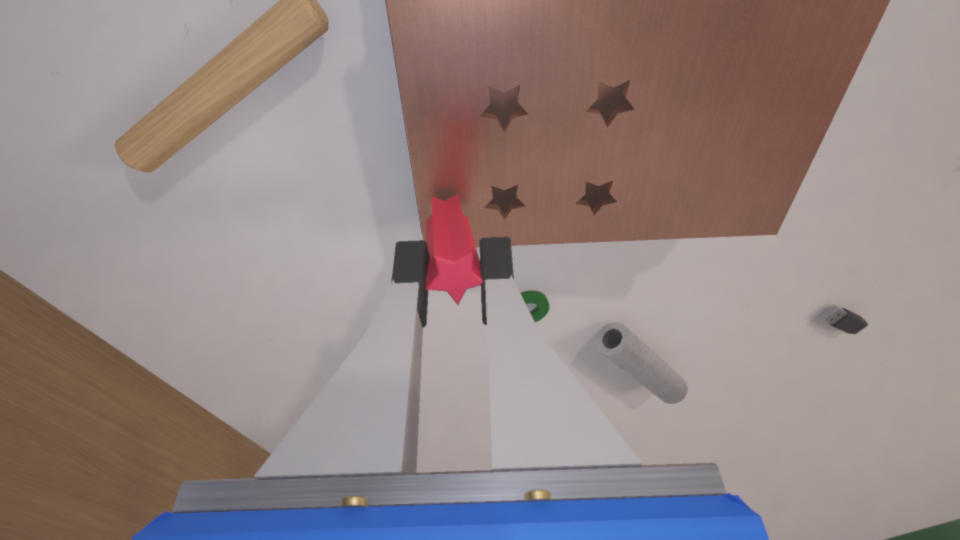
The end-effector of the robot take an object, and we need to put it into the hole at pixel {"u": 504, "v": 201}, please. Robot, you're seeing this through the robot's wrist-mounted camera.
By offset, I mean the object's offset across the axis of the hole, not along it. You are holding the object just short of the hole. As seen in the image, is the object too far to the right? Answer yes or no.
No

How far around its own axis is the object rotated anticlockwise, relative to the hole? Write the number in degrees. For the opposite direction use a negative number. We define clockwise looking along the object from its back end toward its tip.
0

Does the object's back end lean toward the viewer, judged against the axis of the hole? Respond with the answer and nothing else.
Yes

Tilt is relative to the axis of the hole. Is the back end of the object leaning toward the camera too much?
Yes

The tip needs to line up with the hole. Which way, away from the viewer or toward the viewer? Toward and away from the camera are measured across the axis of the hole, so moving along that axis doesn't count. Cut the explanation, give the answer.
Toward
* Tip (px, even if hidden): (446, 212)
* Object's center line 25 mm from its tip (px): (449, 235)
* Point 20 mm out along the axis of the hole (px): (507, 231)
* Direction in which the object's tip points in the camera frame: [-0.11, -0.41, 0.90]
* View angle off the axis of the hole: 32 deg
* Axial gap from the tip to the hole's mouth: 5 mm
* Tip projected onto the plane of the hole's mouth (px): (446, 205)
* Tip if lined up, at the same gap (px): (505, 208)
